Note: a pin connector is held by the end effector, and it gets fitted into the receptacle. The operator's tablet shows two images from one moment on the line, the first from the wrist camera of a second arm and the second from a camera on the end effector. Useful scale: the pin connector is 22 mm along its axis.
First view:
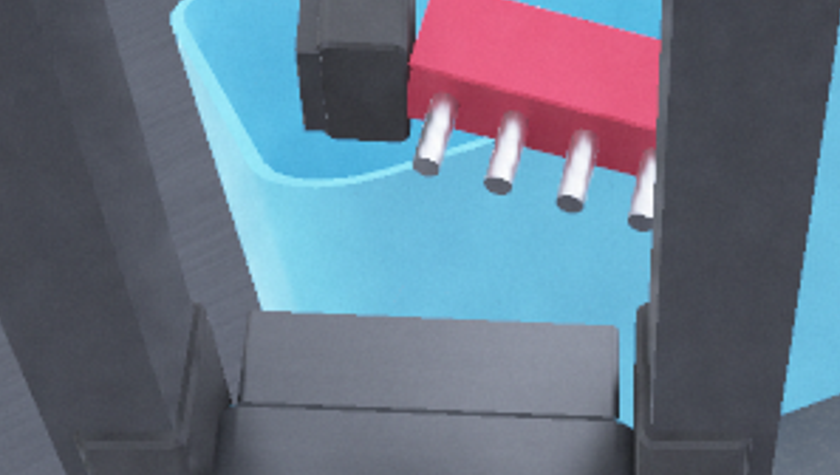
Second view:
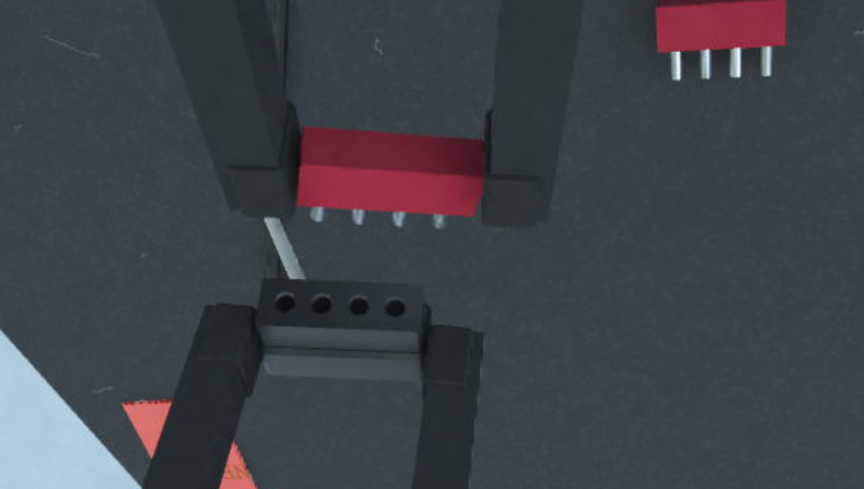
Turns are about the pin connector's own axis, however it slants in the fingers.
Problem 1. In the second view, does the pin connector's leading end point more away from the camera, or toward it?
away
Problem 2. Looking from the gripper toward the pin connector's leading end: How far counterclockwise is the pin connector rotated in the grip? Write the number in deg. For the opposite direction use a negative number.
+6
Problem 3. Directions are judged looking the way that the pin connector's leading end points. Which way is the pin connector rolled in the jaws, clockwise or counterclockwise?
counterclockwise
